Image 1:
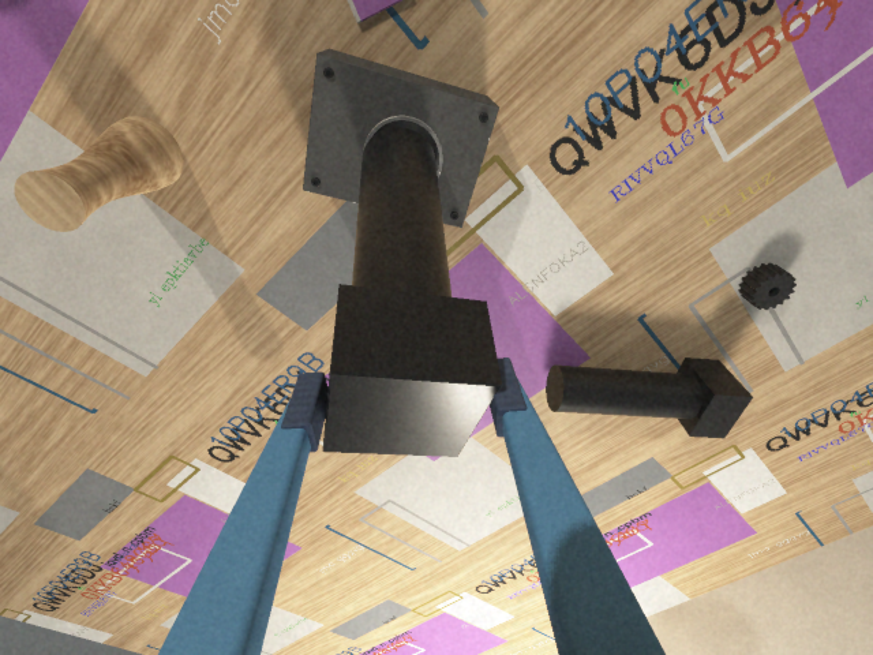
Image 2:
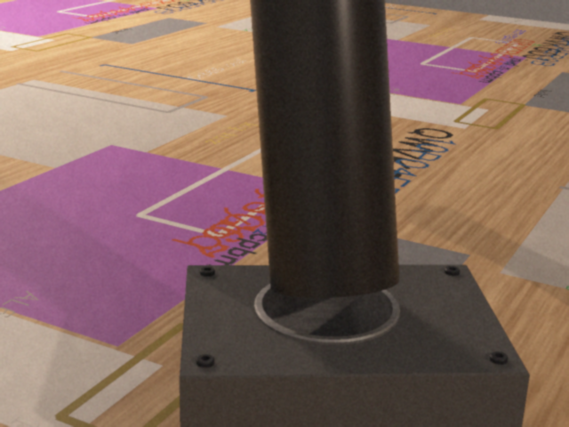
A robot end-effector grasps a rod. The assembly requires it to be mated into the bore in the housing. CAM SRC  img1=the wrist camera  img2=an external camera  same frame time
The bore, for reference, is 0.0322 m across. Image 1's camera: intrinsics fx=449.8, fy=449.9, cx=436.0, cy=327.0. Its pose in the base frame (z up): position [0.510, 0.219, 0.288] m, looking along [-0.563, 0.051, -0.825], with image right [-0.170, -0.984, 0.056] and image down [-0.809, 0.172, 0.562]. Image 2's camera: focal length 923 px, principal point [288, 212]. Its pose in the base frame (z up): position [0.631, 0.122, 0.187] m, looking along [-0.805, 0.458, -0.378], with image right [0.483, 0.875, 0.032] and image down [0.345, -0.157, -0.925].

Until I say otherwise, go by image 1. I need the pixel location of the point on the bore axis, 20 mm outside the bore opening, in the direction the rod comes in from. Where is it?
[402, 172]

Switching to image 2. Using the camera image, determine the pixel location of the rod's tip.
[334, 282]

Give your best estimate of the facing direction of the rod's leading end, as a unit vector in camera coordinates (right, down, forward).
[0.07, 0.99, 0.13]

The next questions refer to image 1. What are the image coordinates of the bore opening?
[403, 159]

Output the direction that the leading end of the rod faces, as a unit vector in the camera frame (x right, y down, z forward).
[-0.06, -0.76, 0.64]

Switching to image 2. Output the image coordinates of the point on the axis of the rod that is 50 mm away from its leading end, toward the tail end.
[321, 75]

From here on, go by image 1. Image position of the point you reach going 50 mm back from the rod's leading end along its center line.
[400, 236]

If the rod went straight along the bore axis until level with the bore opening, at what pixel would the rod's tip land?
[399, 159]

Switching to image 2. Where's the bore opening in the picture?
[327, 303]

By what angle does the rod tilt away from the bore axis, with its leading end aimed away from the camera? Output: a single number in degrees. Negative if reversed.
-14

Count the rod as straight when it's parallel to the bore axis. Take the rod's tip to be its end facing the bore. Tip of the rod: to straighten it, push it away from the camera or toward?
Away

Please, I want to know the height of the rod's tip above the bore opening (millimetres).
5.5 mm

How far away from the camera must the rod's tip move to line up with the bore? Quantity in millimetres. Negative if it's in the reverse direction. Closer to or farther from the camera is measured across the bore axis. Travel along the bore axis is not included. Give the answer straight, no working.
-0.7

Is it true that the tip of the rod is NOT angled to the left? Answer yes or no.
yes

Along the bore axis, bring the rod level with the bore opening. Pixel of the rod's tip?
[333, 302]

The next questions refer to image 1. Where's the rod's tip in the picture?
[399, 163]

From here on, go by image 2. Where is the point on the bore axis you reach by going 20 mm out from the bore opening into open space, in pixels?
[331, 228]
